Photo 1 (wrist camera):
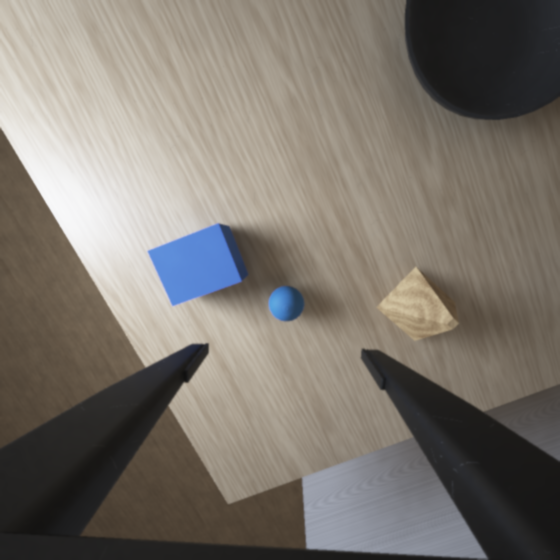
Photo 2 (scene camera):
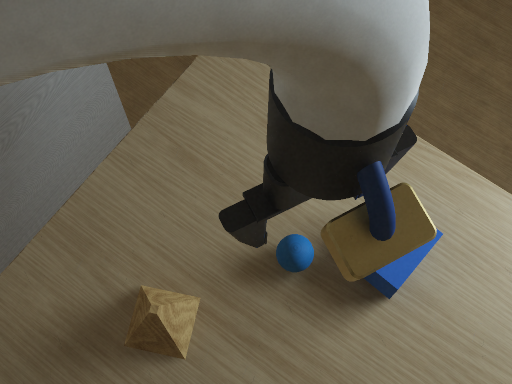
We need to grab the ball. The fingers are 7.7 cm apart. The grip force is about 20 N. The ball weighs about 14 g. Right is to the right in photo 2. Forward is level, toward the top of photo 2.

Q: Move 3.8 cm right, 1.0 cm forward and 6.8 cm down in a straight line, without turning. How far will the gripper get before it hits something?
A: All the way
